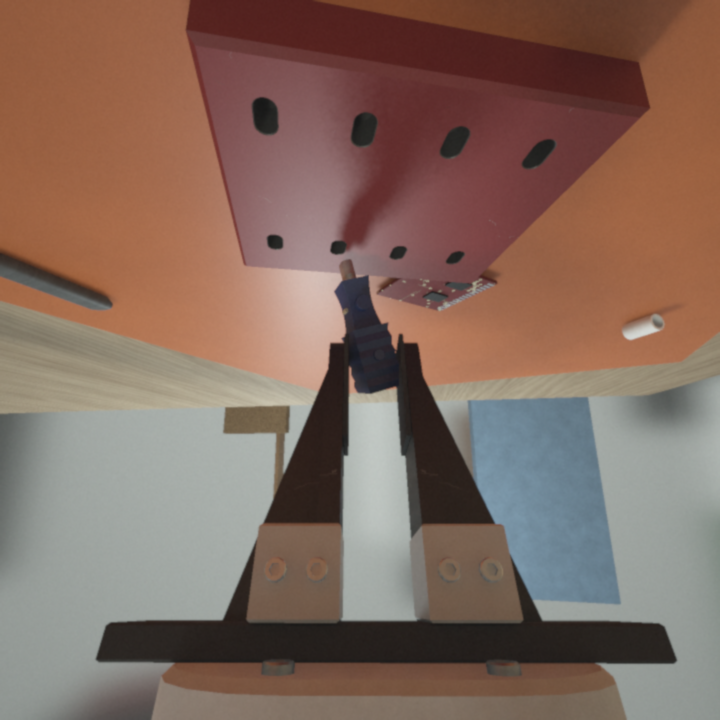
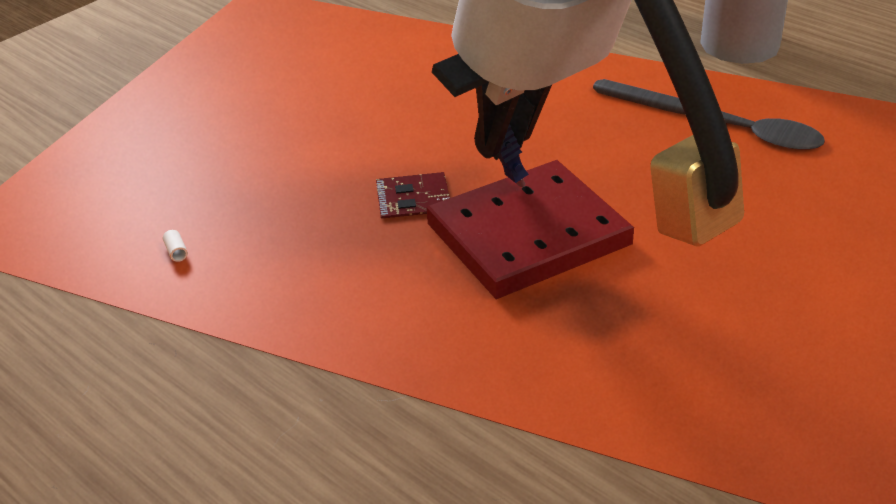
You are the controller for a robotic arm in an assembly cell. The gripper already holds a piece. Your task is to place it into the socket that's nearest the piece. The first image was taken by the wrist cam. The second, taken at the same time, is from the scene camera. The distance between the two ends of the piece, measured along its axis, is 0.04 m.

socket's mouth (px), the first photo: (338, 247)
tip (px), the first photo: (345, 262)
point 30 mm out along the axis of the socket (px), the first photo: (337, 342)
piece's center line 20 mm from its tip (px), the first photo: (361, 325)
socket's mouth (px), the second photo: (527, 190)
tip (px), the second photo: (521, 184)
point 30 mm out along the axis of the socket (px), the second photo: (528, 143)
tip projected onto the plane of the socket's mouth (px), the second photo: (521, 189)
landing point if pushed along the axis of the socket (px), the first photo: (345, 253)
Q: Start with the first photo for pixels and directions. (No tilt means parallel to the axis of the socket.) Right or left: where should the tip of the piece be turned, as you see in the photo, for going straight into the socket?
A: right
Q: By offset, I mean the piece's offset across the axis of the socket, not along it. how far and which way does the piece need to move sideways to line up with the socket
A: 2 mm left
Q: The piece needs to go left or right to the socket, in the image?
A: Left
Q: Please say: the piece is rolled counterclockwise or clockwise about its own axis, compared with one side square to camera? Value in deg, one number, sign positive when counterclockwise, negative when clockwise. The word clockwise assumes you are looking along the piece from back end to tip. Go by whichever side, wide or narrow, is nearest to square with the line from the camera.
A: -16
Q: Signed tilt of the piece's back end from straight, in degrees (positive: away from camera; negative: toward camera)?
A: +14°
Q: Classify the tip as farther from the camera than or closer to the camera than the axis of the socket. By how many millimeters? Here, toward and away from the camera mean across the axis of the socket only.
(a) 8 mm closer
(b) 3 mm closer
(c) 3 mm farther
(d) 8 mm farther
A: c
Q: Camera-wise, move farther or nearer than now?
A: Nearer
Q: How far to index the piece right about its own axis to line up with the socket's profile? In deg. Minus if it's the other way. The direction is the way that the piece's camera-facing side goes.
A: -2
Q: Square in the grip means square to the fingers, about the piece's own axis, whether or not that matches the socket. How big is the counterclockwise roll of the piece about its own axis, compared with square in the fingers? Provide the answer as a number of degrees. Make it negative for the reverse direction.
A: -14
